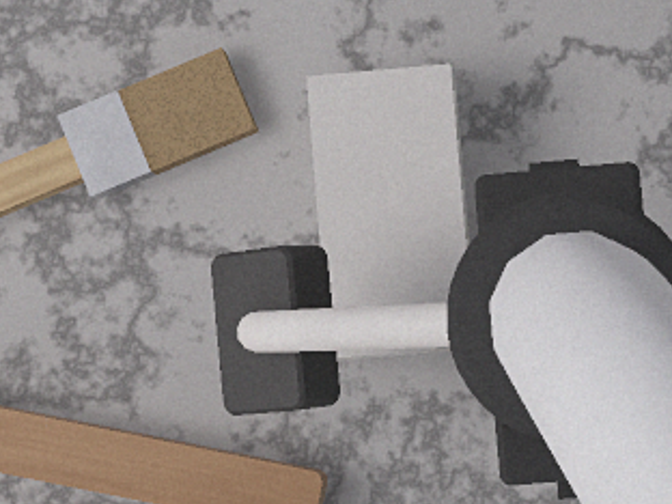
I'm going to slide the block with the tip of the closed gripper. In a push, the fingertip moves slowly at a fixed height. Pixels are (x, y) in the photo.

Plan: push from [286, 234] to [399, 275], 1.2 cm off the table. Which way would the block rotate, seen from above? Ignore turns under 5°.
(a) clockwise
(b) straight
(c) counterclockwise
c
